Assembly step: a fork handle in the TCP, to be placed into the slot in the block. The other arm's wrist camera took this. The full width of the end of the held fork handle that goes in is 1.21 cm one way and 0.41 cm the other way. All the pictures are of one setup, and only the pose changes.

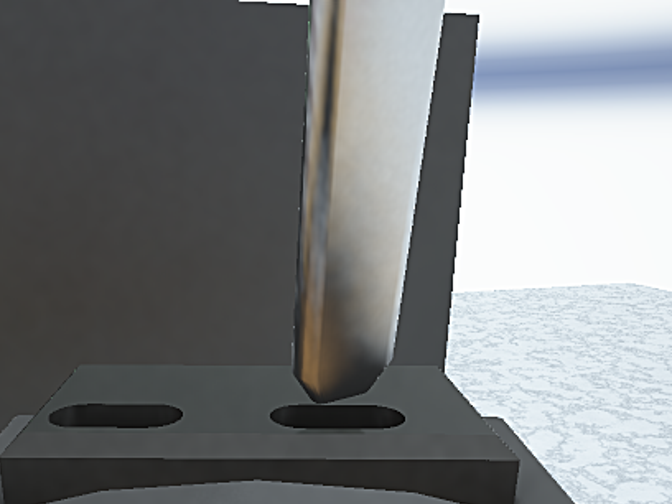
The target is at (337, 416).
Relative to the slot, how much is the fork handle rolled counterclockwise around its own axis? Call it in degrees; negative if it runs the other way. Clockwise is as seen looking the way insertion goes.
+24
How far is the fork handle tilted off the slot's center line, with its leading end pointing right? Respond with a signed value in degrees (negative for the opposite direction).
-2
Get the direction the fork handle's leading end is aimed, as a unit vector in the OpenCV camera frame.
[0.00, 0.82, 0.57]

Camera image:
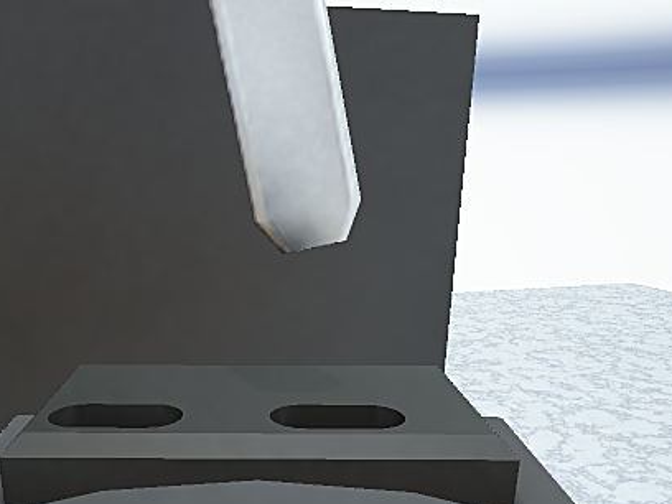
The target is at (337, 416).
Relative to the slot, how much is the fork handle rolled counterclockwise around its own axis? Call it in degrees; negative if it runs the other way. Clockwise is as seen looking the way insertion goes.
+1
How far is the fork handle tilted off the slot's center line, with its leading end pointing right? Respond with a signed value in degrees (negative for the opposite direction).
+13
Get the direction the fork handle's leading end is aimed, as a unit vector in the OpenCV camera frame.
[0.21, 0.96, 0.16]

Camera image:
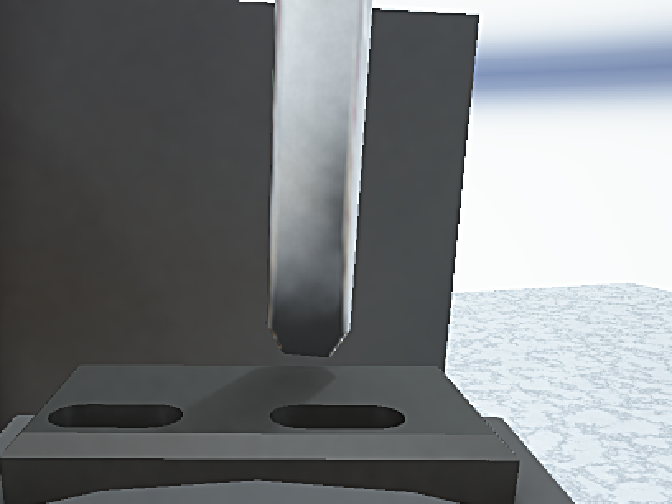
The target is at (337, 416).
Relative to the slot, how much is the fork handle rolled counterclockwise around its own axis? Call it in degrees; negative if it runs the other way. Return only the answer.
-15
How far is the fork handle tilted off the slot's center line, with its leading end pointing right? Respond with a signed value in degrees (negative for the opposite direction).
-1
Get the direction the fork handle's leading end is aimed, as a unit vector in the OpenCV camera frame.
[-0.02, 0.94, 0.34]

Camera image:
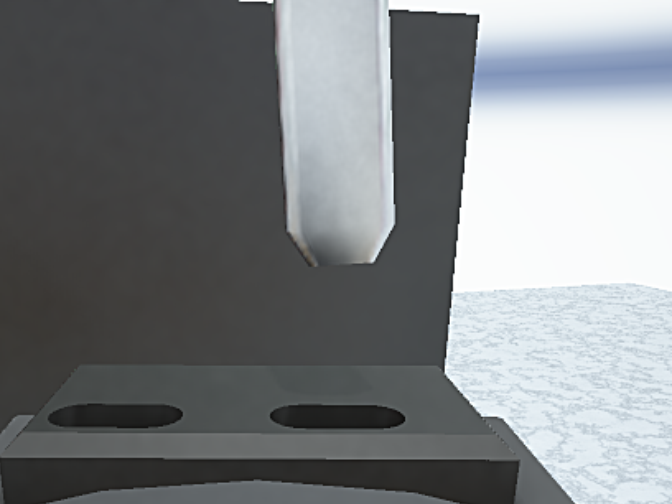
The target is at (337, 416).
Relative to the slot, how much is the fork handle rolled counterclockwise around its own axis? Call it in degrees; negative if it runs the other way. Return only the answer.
-1
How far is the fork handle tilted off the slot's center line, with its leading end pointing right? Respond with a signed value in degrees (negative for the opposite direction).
+5
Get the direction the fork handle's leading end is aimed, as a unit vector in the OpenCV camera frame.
[0.07, 0.98, 0.19]

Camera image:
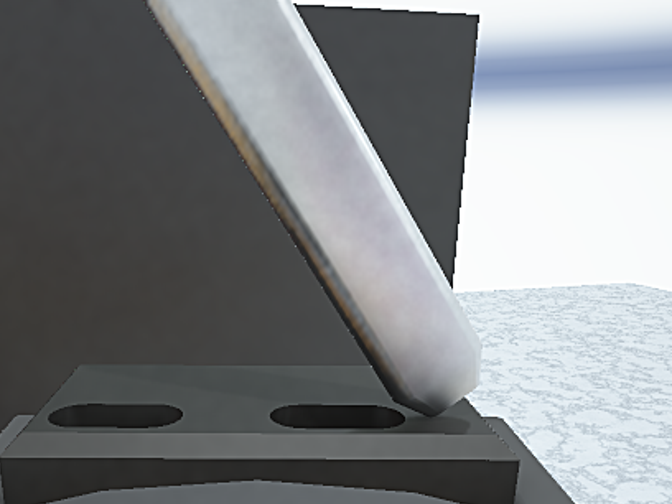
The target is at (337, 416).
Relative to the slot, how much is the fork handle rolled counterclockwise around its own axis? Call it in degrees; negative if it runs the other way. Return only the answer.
+13
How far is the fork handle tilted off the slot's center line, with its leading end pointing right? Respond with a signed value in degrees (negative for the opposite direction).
+32
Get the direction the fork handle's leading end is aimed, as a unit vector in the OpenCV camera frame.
[0.55, 0.78, 0.30]

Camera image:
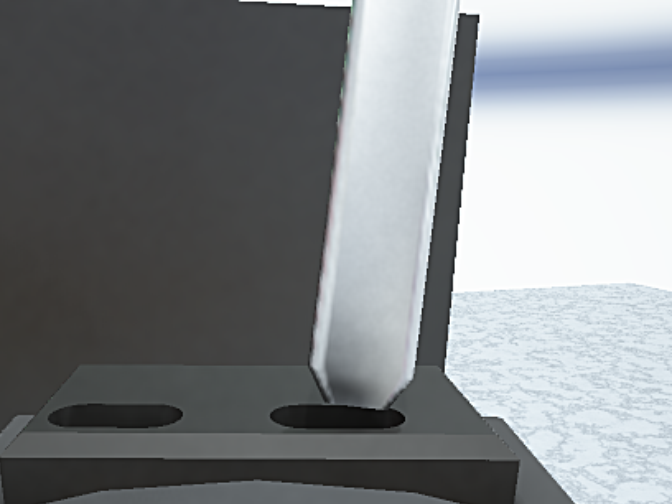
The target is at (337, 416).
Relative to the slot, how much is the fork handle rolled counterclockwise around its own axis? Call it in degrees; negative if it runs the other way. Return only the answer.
-1
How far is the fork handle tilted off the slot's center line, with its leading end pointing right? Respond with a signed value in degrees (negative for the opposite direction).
-4
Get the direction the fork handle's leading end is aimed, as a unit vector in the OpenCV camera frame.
[-0.12, 0.99, 0.03]

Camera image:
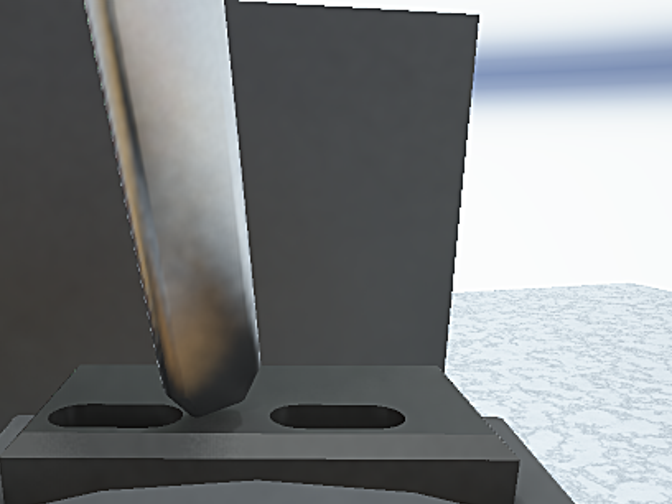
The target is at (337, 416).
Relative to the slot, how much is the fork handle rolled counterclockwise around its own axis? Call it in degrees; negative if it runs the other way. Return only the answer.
+27
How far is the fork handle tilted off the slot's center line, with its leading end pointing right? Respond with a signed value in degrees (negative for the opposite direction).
+5
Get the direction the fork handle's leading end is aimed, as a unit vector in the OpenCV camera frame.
[0.10, 0.82, 0.56]

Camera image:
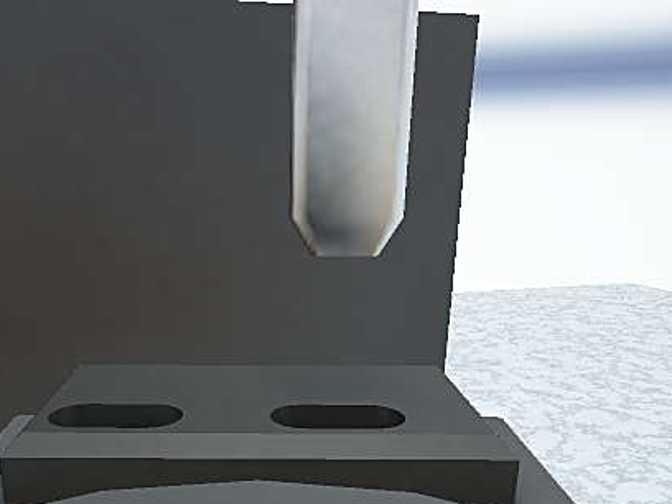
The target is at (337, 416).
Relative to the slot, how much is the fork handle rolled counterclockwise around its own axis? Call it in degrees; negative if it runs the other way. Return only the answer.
0
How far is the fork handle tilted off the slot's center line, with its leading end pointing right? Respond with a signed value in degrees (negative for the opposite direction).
0
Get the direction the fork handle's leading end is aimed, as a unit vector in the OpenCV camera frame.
[0.00, 0.94, 0.33]
